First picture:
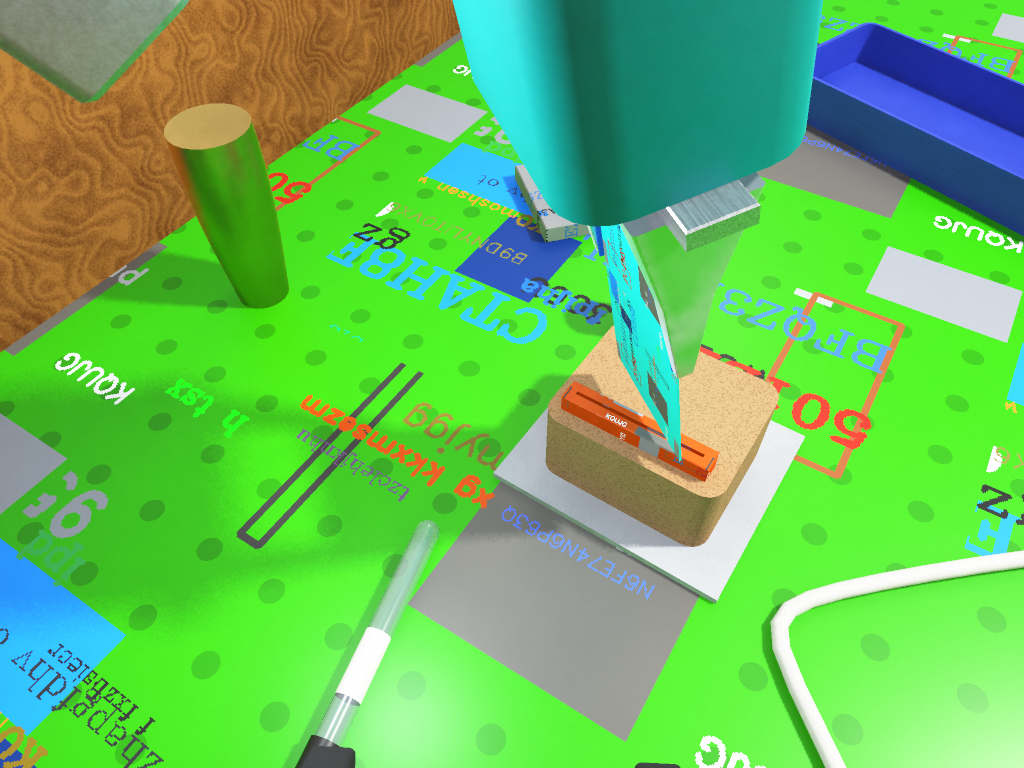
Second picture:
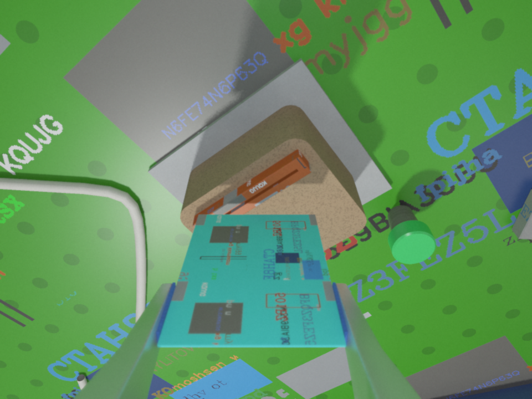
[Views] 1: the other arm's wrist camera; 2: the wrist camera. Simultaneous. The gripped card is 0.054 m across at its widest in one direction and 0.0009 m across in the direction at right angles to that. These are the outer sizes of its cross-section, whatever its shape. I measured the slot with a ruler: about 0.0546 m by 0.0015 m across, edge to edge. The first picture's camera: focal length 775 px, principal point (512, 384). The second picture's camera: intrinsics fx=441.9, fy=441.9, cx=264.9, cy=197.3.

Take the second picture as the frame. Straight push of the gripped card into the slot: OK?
No. Swing the gripped card's back end 11° further from the camera, pivoting on its tip. Twist it 37° anticlockwise, as seen from its back end. Move the gripped card 3.6 mm to the left and 5.0 mm nearer to the camera. Then push it straight in.
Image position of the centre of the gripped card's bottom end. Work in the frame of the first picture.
(648, 405)
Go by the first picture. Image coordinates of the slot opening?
(638, 423)
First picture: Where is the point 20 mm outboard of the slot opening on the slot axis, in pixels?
(644, 389)
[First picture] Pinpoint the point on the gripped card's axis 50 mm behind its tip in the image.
(640, 321)
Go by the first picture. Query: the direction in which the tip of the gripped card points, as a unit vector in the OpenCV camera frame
[0.19, 0.58, 0.80]
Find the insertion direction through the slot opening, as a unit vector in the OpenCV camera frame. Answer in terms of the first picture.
[0.01, 0.65, 0.76]
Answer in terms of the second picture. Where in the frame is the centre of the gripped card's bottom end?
(256, 215)
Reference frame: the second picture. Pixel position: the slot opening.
(249, 200)
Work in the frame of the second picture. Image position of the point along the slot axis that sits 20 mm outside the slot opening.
(248, 227)
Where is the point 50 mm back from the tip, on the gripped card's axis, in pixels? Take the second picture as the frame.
(254, 275)
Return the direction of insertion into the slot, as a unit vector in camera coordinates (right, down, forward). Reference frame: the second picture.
[-0.01, -0.58, 0.82]
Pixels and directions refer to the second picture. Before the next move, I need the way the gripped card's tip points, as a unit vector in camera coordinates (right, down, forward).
[0.00, -0.40, 0.92]
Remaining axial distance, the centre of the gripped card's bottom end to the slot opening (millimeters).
4.8 mm
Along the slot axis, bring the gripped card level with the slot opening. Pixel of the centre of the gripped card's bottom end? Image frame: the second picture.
(256, 208)
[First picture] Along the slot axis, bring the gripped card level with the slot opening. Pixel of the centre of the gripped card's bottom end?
(646, 413)
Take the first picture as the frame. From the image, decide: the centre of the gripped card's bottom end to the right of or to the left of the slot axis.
right
